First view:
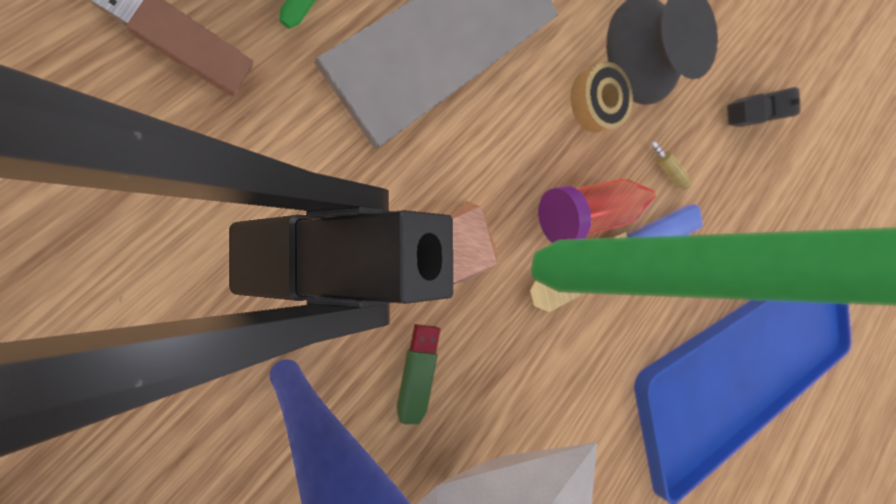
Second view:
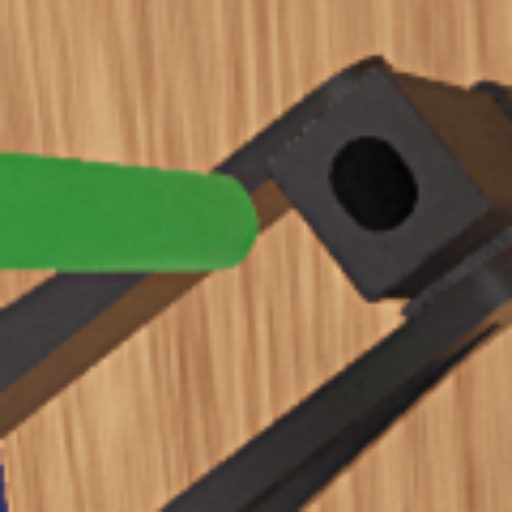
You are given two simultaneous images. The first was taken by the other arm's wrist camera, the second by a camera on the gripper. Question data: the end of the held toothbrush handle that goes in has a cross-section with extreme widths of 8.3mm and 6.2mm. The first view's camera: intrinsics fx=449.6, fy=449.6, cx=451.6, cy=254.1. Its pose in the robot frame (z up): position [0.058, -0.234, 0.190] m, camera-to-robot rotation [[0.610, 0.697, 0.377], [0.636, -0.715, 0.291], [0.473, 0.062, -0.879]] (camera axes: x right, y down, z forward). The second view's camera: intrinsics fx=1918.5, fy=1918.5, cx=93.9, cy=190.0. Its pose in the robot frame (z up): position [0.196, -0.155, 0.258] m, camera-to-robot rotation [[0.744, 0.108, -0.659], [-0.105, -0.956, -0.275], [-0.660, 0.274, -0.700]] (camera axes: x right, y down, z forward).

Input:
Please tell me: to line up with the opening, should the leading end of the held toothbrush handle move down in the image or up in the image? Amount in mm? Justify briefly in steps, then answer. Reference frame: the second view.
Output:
Leading end at (237, 223), opening at (373, 184)
Gap along the axis ≈ 27.2 mm
Pushed straight in, it lands at (347, 226)
Its miss has a component of 43.8 px down in the image
Scale that way ≈ 10.08 px/mm
Offset = 43.8 / 10.08 = 4.3 mm
Answer: up, 4.3 mm
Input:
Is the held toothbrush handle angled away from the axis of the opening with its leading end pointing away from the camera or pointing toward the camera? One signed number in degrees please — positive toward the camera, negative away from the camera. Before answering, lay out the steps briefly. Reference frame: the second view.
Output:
If it were straight, the held toothbrush handle would be seen about 24° from end-on
It's seen about 24° from end-on
Its tail end leans 24 - 24 = 0°
Answer: 0
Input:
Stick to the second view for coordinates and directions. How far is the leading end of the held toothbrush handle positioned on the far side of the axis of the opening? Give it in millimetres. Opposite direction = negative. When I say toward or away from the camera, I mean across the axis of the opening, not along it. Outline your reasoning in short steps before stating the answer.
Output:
The second view: leading end at (237, 223), opening at (373, 184)
The first view: leading end at (537, 265), opening at (429, 256)
Let g be the gap along the axis, d the offset away from the second view's camera, and s the offset downward in the second view
s ≈ 4.4 mm
In the second view it looks 11.3 mm out along the axis: 0.34 g + 0.94 d - 0.03 s = 11.3
In the first view it looks 17.2 mm out along the axis: 0.75 g - 0.49 d - 0.45 s = 17.2
Solving: g = 27.1 mm, d = 2.4 mm
Answer: 2.4
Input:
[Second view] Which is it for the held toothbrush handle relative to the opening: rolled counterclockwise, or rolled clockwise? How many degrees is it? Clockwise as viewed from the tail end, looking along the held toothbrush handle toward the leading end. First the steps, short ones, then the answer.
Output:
Across its leading end, its midline runs from (231, 195) to (243, 250)
Matched to the opening, that would run from (221, 201) to (254, 245)
So it's rolled about 25° clockwise
Answer: clockwise, 25°
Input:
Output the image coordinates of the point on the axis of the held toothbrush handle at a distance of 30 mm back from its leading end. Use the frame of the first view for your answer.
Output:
(764, 266)
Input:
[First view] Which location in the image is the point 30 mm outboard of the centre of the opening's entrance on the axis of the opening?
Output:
(566, 255)
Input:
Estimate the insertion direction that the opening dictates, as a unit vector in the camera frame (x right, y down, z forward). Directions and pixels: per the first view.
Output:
[-0.78, 0.01, 0.63]
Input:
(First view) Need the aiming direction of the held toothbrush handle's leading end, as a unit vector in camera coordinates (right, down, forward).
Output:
[-0.78, 0.02, 0.62]
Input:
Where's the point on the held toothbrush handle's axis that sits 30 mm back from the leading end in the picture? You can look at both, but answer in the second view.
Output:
(73, 214)
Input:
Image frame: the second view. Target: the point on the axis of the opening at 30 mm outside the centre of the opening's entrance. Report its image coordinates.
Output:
(253, 173)
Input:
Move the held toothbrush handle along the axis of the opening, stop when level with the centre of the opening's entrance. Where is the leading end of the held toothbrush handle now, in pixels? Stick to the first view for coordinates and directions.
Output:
(414, 265)
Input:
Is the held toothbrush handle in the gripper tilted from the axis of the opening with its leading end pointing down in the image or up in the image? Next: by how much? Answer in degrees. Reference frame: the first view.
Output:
0°
